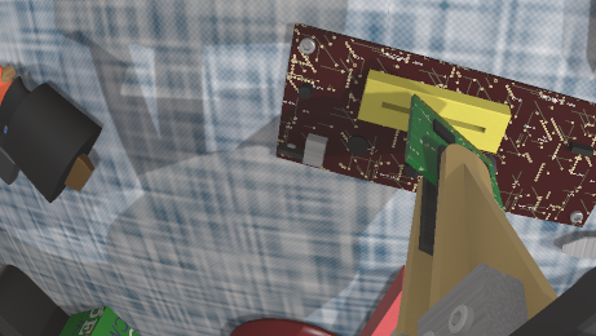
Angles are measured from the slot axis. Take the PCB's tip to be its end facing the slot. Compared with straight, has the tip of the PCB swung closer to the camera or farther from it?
farther

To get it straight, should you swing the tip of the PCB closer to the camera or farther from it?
closer

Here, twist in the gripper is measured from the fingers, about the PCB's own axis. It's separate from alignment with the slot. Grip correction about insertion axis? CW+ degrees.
-9°

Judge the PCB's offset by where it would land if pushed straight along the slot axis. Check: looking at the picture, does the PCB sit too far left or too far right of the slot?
Too far right

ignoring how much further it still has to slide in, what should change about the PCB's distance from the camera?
make it closer

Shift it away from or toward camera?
Toward

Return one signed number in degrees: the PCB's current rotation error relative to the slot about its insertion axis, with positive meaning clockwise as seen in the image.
28

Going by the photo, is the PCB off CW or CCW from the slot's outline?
It's off 28° CW.
